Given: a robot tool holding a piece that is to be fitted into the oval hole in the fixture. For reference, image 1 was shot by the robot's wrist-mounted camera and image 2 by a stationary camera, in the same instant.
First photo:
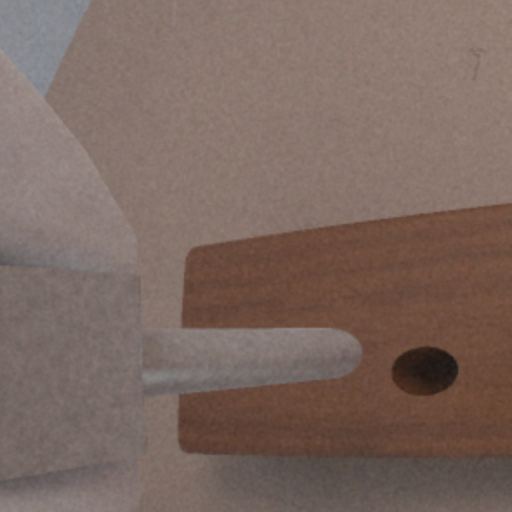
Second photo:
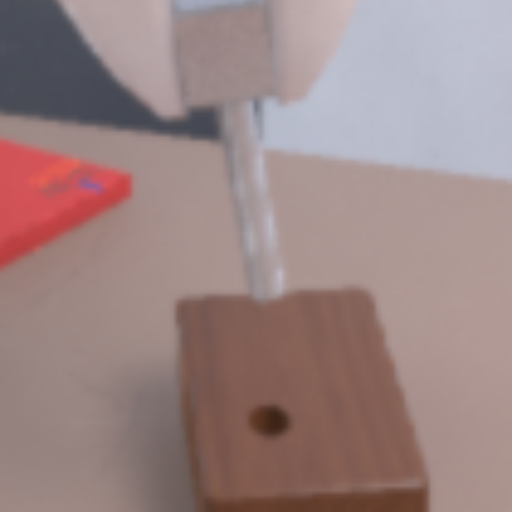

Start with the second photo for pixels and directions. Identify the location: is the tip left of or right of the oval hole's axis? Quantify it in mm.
0 mm
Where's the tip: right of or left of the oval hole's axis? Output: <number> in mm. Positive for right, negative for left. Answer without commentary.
0
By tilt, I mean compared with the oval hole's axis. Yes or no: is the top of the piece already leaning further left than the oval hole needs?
yes
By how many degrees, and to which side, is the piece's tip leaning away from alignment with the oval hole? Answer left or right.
8 degrees, right
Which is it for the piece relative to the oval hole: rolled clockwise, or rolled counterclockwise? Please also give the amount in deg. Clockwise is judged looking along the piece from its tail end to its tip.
clockwise, 2°
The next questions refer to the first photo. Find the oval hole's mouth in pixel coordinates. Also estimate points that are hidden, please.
[424, 371]
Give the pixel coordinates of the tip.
[330, 353]
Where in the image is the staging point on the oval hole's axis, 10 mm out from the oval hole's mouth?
[395, 365]
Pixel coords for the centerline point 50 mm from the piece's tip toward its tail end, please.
[18, 369]
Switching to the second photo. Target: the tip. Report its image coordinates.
[266, 290]
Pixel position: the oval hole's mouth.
[269, 420]
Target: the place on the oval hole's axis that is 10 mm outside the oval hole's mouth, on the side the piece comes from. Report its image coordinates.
[268, 376]
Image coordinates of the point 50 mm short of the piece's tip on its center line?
[223, 41]
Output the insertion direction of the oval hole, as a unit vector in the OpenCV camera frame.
[-0.03, 0.86, 0.50]
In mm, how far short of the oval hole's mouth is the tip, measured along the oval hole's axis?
28 mm
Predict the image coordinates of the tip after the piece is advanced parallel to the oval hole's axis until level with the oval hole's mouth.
[269, 419]
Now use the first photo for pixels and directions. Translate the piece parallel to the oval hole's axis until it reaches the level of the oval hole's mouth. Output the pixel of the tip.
[422, 371]
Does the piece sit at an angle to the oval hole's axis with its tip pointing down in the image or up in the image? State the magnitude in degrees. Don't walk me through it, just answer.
up, 8°
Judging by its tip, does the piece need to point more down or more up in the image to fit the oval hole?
down
